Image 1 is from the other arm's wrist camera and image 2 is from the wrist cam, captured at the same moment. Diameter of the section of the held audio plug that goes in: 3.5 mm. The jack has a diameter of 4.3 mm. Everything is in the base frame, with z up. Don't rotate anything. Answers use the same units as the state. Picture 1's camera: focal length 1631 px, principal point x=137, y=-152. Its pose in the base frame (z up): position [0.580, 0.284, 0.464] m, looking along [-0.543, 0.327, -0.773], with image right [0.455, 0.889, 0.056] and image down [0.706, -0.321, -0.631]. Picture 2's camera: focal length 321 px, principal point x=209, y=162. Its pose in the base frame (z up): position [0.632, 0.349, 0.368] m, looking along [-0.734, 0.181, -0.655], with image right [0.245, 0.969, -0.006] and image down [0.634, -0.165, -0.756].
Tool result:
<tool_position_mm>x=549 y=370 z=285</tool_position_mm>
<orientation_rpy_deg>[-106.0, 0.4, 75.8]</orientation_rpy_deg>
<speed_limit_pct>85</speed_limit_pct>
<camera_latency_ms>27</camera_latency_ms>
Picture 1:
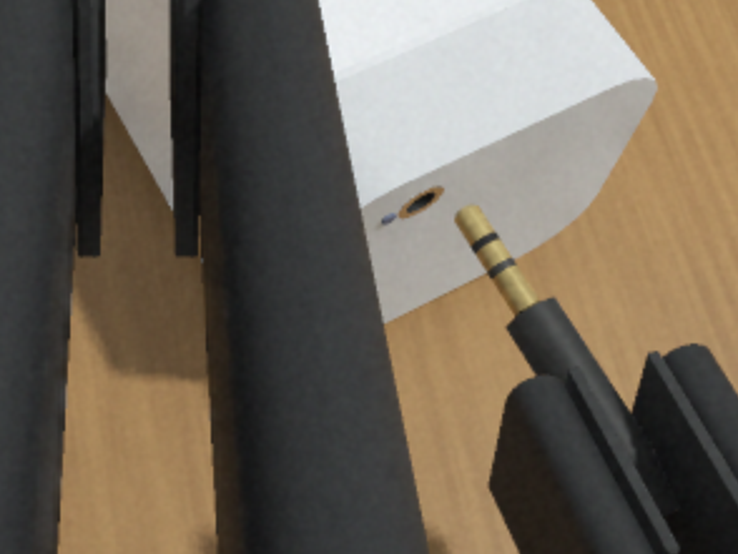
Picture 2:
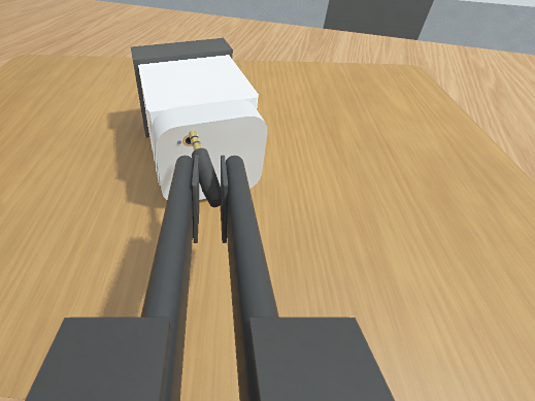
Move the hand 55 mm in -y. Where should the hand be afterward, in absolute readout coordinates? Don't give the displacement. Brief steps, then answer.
Now at x=549 y=370 z=285
Move by x=0 y=-55 z=0
x: 549 + 0 = 549
y: 370 - 55 = 315
z: 285 + 0 = 285
So: x=549 y=315 z=285
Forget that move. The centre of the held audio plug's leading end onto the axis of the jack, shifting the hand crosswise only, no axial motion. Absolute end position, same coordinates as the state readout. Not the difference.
x=549 y=370 z=277
